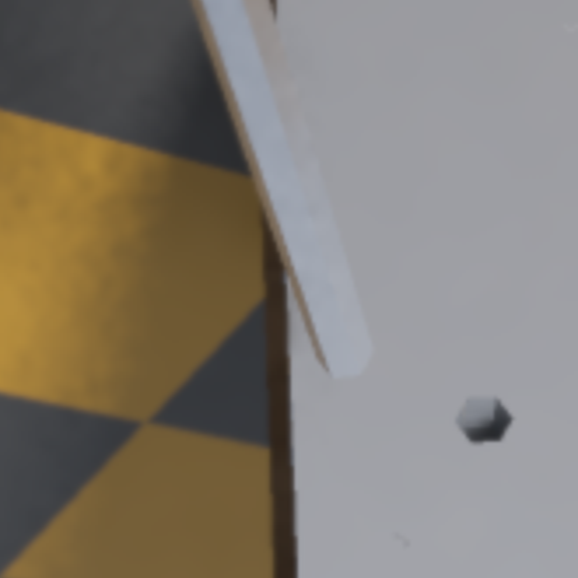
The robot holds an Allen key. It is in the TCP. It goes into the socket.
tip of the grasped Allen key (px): (345, 356)
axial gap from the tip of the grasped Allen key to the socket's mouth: 13.2 mm
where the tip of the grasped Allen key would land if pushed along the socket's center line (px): (343, 457)

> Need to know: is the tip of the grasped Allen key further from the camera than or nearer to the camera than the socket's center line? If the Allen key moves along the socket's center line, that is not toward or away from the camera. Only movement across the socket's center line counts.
nearer

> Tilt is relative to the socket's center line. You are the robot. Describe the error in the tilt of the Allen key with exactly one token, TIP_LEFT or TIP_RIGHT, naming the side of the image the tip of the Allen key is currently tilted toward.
TIP_RIGHT

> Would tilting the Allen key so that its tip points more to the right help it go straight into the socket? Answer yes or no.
no

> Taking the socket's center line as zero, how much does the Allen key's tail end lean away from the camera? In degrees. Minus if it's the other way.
-2
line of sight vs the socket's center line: 29°

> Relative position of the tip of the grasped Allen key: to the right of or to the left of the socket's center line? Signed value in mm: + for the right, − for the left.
-9.0

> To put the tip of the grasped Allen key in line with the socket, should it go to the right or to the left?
right
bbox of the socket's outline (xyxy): [456, 397, 511, 442]
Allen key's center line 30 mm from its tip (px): (246, 49)
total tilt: 10°
